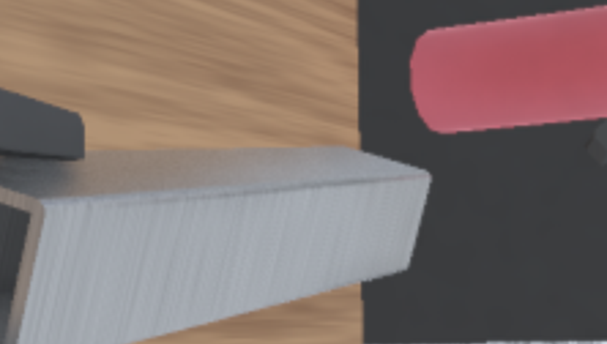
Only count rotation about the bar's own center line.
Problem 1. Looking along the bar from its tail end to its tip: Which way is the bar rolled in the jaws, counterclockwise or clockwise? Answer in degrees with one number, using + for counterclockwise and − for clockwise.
-17
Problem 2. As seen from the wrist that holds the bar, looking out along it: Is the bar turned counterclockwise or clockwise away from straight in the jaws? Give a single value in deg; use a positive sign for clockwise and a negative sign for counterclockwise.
17
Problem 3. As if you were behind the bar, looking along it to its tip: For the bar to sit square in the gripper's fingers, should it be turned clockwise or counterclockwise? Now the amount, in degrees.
counterclockwise, 17°
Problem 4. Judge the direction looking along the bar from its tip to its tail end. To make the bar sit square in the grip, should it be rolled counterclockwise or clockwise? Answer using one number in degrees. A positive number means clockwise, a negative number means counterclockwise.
17
